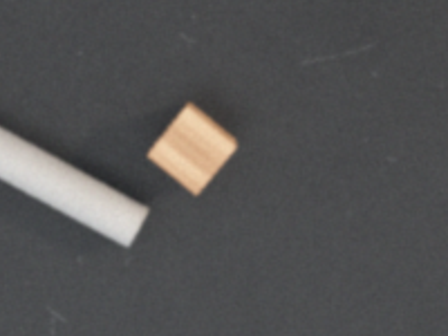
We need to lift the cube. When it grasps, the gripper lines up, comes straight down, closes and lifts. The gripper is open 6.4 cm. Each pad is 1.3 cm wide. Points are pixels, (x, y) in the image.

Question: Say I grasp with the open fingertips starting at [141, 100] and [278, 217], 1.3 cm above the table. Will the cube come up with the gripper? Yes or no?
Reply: Yes
